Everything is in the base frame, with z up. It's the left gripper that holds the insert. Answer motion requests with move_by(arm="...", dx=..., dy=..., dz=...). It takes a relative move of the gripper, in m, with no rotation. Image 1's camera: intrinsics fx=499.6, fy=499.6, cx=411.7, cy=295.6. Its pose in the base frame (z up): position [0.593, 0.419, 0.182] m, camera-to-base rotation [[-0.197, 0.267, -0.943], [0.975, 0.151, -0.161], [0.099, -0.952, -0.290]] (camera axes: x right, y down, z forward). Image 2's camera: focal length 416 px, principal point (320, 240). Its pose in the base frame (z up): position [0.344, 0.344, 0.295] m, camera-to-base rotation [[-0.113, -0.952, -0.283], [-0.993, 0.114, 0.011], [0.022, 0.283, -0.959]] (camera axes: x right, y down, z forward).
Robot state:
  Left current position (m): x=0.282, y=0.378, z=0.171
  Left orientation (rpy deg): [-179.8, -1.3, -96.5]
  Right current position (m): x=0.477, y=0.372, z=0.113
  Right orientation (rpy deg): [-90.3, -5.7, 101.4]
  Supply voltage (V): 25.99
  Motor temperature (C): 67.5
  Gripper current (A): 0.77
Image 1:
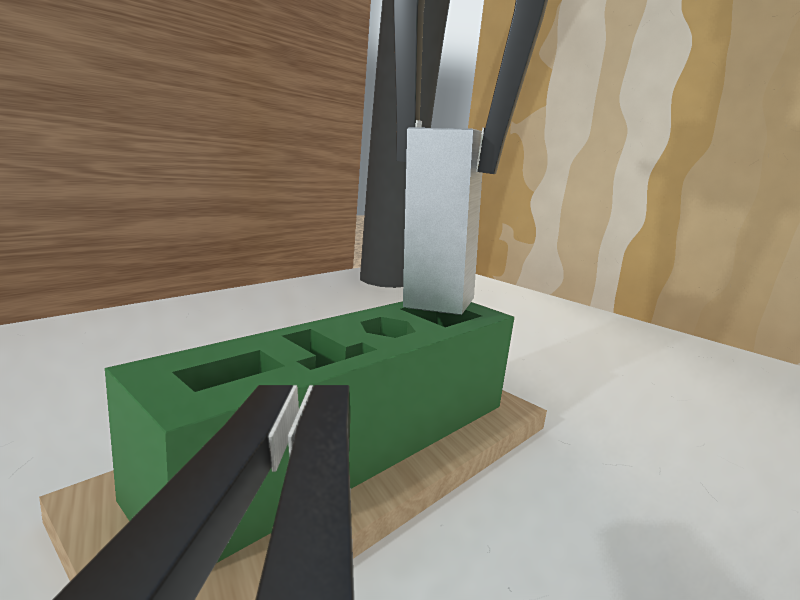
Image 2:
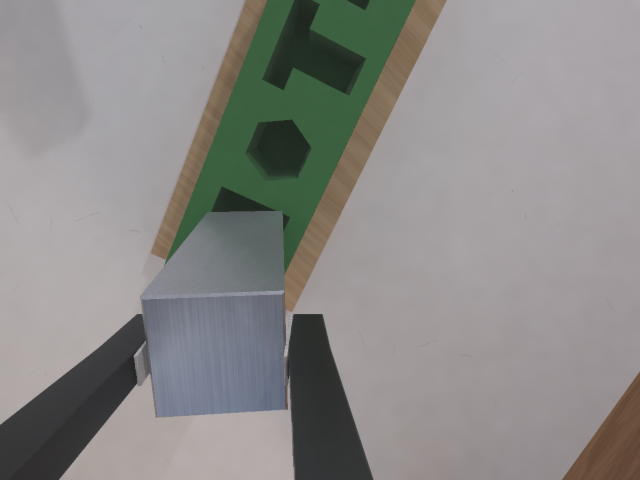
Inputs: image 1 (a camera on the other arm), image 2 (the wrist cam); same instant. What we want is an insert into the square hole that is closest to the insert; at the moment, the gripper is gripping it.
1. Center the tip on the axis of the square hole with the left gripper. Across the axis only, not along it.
move_by(arm="left", dx=0.006, dy=0.002, dz=0.000)
